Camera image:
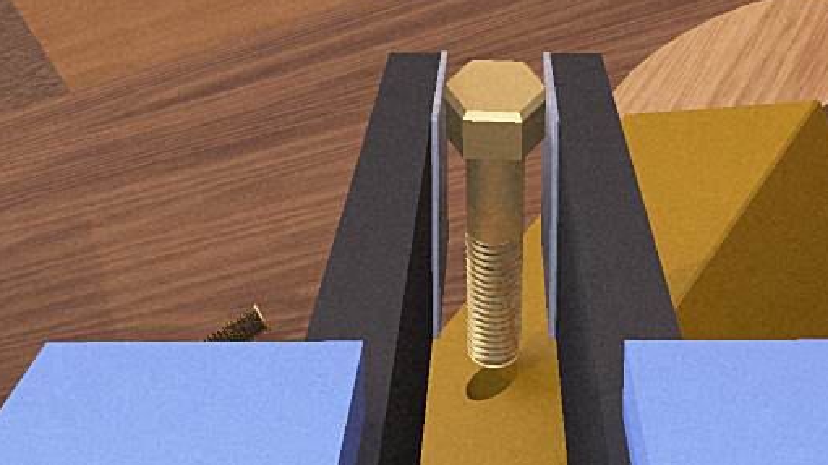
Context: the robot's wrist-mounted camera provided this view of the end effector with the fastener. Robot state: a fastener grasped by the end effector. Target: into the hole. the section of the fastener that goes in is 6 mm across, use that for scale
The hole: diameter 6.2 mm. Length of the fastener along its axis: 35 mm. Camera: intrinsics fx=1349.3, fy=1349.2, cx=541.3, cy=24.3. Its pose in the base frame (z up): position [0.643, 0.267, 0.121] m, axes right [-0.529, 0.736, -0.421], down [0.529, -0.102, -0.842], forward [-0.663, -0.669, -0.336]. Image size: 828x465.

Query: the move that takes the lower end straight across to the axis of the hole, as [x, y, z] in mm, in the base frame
[2.1, -0.3, 0.0]
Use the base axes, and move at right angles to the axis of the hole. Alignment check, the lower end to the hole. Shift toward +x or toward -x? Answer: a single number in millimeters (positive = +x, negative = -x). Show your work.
Move to the right ≈ -1.8 mm, along [-0.82, 0.58, 0.00]
Move further from the camera ≈ -1.0 mm, along [-0.58, -0.82, 0.00]
x: -1.8 × -0.82 + -1.0 × -0.58 = 2.1 mm
Final answer: 2.1
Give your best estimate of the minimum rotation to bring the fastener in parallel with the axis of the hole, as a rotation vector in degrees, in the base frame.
[28, 5, 0]
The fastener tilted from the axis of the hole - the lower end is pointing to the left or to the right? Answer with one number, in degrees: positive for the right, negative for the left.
-20
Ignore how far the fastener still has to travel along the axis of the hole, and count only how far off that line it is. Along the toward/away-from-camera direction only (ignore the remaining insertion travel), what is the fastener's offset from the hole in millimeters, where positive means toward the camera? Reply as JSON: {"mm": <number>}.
{"mm": -1.0}
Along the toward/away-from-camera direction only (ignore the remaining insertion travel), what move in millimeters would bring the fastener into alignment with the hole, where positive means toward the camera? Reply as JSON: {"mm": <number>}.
{"mm": 1.0}
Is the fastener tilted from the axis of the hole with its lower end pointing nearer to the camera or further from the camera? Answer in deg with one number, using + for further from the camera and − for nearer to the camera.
21
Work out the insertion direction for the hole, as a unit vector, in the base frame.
[0.00, 0.00, -1.00]
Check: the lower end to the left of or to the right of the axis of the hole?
Right
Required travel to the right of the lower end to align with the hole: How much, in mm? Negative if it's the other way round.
-1.8
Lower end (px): (494, 349)
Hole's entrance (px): (491, 379)
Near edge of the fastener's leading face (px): (501, 369)
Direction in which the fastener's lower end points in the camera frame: [-0.02, 0.84, 0.55]
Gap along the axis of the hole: 2.4 mm
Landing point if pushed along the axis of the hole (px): (504, 366)
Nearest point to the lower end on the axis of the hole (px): (481, 362)
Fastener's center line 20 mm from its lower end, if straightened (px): (410, 201)
